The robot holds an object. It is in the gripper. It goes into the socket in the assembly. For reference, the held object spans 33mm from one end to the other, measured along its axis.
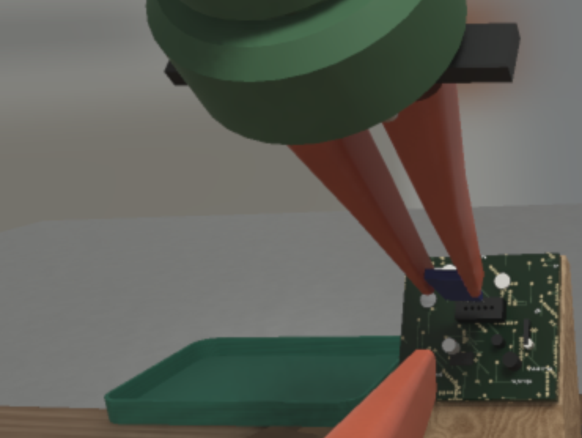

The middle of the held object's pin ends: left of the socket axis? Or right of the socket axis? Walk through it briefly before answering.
Tip at [469, 301], socket at [478, 308]
Gap along the axis ≈ 10.1 mm
Pushed straight in, it lands at [475, 308]
Its miss has a component of 2.8 px left
Scale that way ≈ 2.55 px/mm
Offset = 2.8 / 2.55 = 1.1 mm
=> Left
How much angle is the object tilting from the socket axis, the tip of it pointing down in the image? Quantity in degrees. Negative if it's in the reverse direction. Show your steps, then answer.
Tip at [469, 301]
30 mm back along its center line: [446, 277]
If it were straight, that would be at [446, 277]
The difference has a component of 0.0 px up in the image
At about 2.82 px/mm, that's 0.0 / 2.82 = 0.0 mm
Its back end leans asin(0.0 / 30) = 0° that way
=> 0
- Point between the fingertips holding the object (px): [454, 285]
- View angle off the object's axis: 22°
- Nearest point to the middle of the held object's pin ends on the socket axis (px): [471, 300]
